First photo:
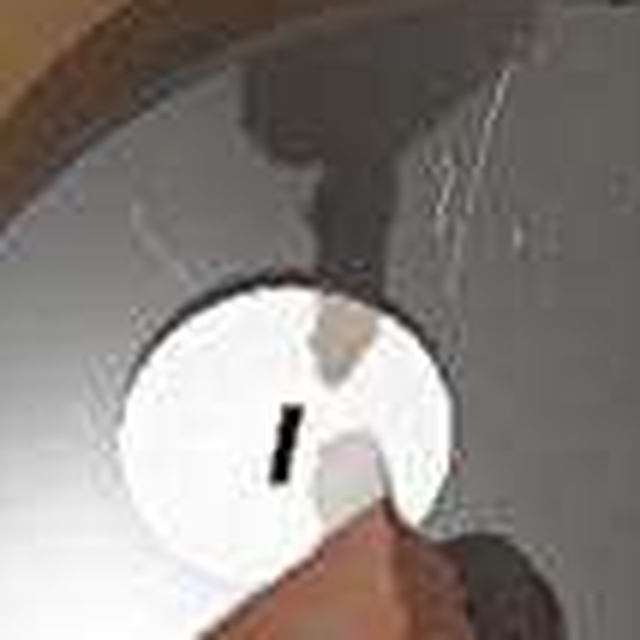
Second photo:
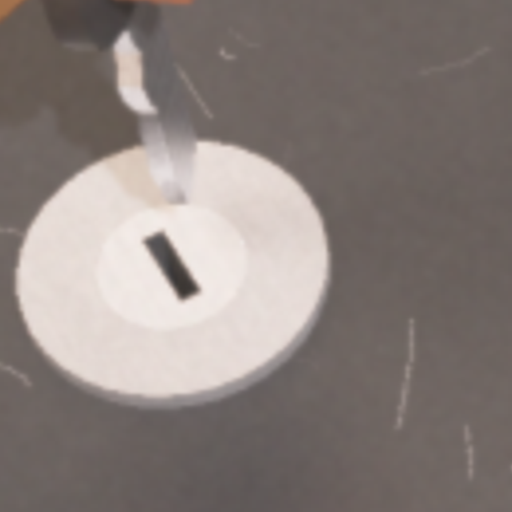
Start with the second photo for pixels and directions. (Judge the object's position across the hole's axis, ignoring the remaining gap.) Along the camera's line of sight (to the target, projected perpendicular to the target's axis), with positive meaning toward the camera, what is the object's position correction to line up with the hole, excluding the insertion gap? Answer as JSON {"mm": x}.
{"mm": 3.6}

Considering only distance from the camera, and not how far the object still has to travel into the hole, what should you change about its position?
Move it closer to the camera

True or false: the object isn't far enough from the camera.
False

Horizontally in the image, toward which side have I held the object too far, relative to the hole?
The right.

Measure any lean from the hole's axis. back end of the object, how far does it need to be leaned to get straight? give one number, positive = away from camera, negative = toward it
-2.2°

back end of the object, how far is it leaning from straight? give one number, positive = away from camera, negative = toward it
+2.2°

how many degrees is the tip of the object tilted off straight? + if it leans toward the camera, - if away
+2.2°

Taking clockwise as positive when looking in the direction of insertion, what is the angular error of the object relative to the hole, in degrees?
39.6°

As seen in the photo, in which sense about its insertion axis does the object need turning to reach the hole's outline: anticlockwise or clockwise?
anticlockwise

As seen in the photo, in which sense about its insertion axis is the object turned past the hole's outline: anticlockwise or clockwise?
clockwise
